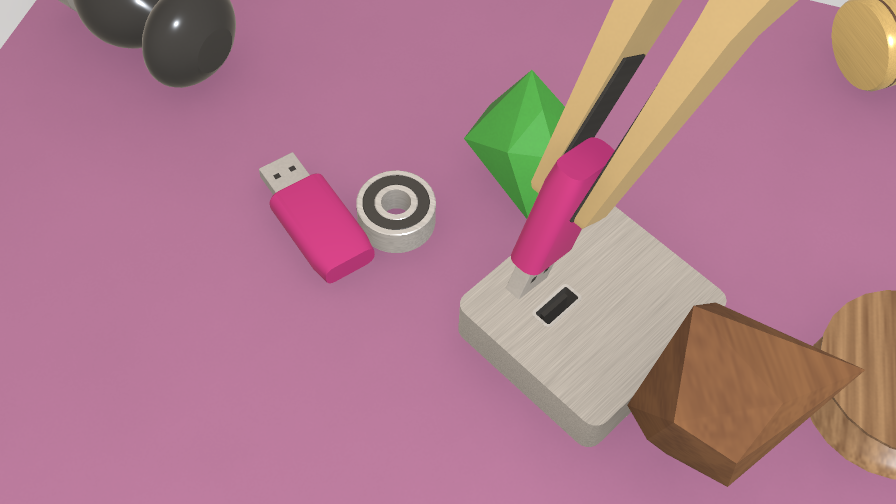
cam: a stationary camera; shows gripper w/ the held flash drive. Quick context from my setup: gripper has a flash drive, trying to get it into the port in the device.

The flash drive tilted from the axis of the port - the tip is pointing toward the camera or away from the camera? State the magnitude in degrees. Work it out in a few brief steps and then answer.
Tip at (526, 283)
30 mm back along its center line: (565, 201)
If it were straight, that would be at (537, 215)
The difference has a component of 21.1 px away from the camera
At about 3.59 px/mm, that's 21.1 / 3.59 = 5.9 mm
Its back end leans asin(5.9 / 30) = 11° that way, so its tip points toward the camera
Final answer: Toward, 11°

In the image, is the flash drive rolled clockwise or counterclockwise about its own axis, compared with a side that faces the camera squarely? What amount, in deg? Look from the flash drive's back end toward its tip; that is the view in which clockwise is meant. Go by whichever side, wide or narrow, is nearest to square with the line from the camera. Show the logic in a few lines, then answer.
Across its tip, its midline runs from (519, 277) to (533, 288)
Square to the camera, that would run from (518, 279) to (534, 287)
So it's rolled about 20° clockwise
Final answer: Clockwise, 20°

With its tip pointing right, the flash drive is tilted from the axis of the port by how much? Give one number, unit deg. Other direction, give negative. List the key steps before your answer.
Tip at (526, 283)
30 mm back along its center line: (565, 201)
If it were straight, that would be at (537, 215)
The difference has a component of 25.4 px right
At about 4.41 px/mm, that's 25.4 / 4.41 = 5.8 mm
Its back end leans asin(5.8 / 30) = 11° that way, so its tip points left
Final answer: -11

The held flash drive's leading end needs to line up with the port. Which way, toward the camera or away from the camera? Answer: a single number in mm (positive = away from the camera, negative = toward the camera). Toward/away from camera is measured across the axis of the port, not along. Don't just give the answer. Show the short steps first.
Tip at (526, 283), port at (557, 305)
Gap along the axis ≈ 28.1 mm
Pushed straight in, it lands at (517, 336)
Its miss has a component of 37.9 px toward the camera
Scale that way ≈ 3.19 px/mm
Offset = 37.9 / 3.19 = 11.9 mm
Final answer: 11.9

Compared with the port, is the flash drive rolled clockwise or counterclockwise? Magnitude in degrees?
Counterclockwise, 2°

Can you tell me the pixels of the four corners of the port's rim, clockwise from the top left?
(534, 313), (565, 286), (579, 297), (548, 325)

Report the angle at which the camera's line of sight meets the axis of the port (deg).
30°

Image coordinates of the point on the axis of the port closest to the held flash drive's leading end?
(568, 250)
